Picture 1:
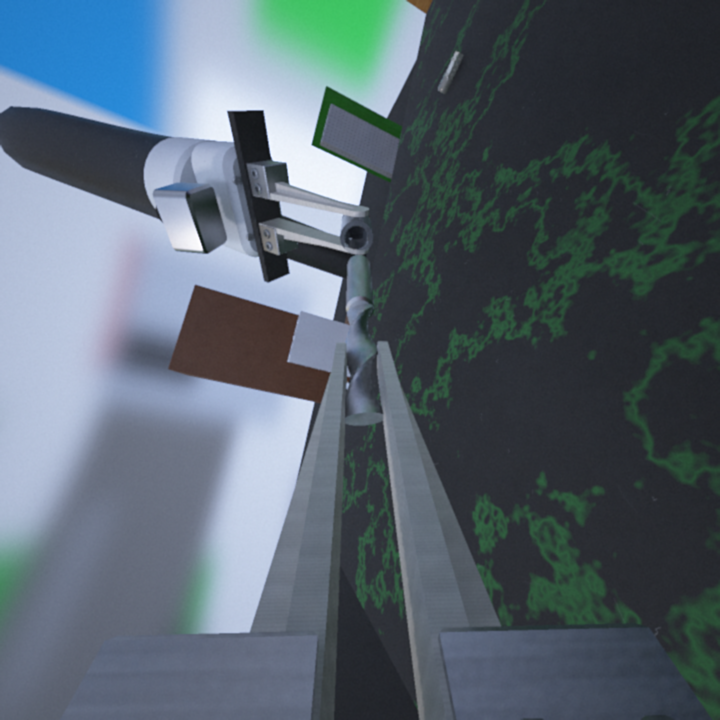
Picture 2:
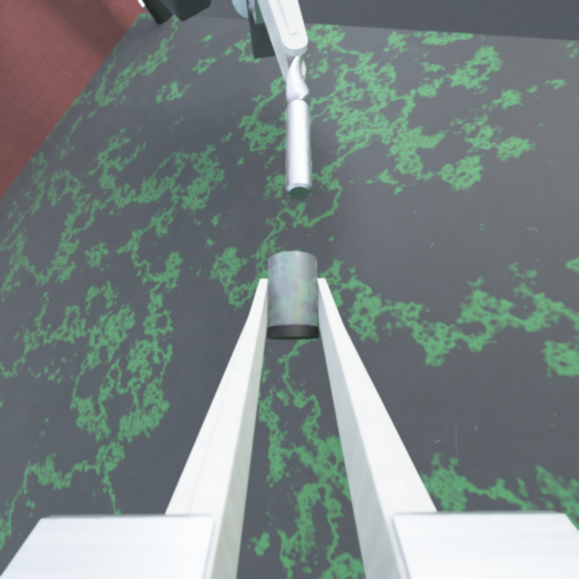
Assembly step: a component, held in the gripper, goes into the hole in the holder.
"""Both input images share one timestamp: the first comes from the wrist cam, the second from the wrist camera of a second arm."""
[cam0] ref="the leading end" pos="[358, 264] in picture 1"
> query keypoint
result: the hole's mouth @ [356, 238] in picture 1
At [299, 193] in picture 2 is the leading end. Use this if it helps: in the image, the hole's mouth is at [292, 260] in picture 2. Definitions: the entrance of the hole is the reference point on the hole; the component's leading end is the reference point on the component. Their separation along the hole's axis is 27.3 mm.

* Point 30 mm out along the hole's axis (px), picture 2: [291, 186]

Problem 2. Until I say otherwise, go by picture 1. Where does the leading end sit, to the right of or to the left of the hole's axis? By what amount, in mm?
0.7 mm right
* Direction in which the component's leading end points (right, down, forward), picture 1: [-0.02, -0.64, 0.77]
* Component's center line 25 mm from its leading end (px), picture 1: [359, 290]
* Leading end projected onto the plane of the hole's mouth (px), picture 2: [300, 261]
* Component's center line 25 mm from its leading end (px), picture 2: [298, 139]

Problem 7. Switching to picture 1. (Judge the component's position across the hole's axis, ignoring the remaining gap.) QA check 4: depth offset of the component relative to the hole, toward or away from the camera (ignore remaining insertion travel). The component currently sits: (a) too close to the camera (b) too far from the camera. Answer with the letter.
b

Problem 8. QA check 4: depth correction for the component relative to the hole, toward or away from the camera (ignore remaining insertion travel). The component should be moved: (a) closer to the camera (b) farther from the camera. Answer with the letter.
a
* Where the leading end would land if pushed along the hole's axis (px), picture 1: [357, 243]
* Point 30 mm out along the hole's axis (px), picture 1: [357, 261]
